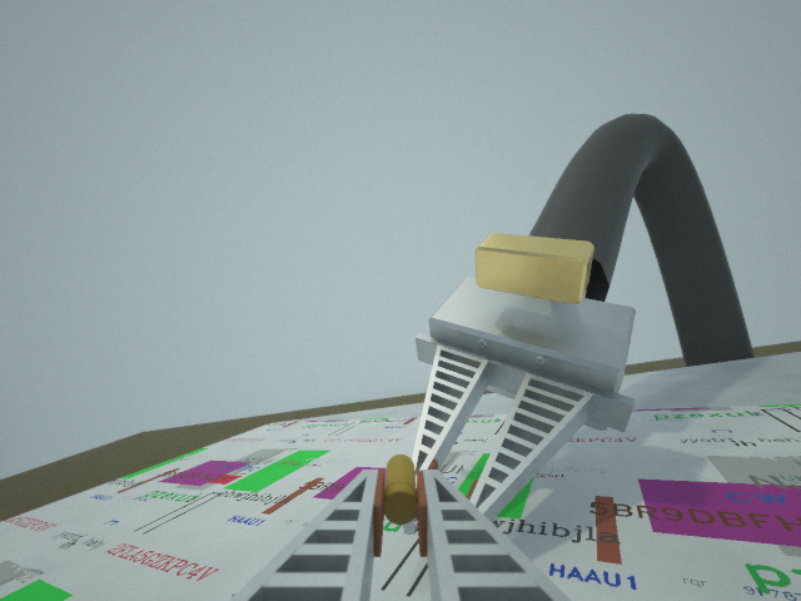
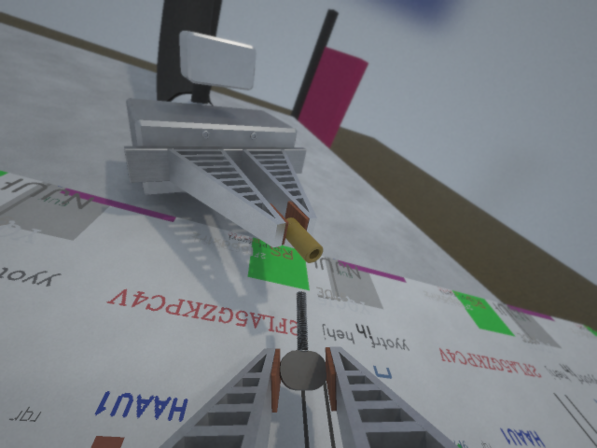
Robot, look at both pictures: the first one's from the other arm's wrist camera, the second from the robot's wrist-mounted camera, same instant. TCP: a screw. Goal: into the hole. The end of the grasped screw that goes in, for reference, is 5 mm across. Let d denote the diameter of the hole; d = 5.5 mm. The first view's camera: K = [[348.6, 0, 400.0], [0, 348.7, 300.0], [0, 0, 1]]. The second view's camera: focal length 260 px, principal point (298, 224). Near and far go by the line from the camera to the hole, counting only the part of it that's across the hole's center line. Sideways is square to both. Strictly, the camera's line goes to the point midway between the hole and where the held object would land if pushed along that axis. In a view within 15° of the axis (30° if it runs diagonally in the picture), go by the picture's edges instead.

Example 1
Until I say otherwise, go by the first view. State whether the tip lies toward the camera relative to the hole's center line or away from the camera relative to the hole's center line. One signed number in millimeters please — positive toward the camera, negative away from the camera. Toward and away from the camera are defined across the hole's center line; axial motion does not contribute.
-22
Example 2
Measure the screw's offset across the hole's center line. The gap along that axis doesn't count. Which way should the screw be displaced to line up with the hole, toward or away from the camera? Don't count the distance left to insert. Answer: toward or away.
toward
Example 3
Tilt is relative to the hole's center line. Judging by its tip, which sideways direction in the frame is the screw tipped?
Left
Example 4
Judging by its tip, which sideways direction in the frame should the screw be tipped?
Right
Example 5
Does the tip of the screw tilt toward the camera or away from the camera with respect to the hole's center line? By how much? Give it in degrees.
toward, 20°
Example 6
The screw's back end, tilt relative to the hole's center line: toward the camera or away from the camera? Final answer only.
away
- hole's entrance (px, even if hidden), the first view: (400, 467)
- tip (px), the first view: (408, 527)
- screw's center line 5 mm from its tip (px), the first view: (414, 524)
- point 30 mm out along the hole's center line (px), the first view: (400, 435)
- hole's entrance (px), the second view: (314, 254)
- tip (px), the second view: (301, 293)
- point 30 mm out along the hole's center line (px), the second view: (360, 304)
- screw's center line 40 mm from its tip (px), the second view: (303, 390)
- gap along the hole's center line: 1 mm
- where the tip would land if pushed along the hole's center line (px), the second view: (299, 291)
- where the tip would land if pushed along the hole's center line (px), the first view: (408, 529)
